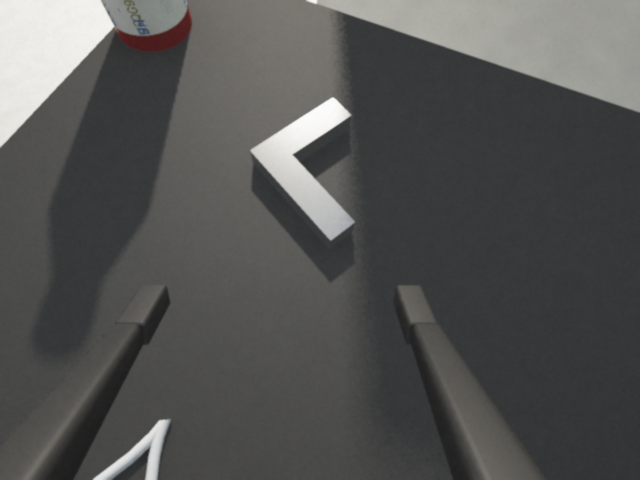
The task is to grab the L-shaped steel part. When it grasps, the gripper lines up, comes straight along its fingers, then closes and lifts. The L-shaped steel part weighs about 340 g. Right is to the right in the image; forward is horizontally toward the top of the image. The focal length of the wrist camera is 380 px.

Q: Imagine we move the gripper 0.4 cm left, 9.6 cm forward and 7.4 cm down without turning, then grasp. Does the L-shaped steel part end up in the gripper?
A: No

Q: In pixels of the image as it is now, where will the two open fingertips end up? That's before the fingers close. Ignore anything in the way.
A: [223, 179] and [353, 180]
